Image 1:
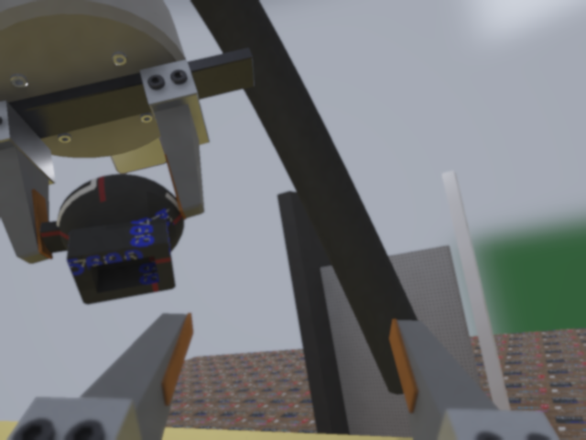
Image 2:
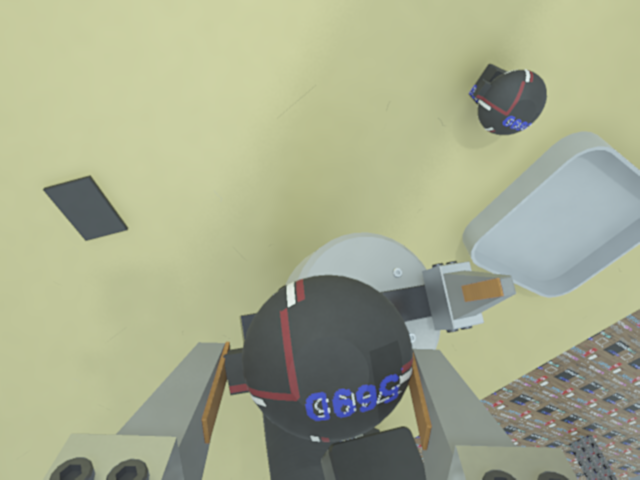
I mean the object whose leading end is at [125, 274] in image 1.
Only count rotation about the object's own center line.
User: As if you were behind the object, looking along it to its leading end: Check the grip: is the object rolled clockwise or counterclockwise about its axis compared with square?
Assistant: Counterclockwise
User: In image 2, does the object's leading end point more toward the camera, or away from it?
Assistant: Away
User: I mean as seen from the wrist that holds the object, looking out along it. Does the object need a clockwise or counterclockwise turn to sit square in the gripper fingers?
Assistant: Clockwise
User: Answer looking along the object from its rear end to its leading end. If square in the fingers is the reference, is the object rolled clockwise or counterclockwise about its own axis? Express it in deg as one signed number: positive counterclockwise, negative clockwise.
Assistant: 11.2
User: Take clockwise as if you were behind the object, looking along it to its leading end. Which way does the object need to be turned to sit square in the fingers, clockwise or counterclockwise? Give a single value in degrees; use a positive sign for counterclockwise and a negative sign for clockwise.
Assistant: -11.2
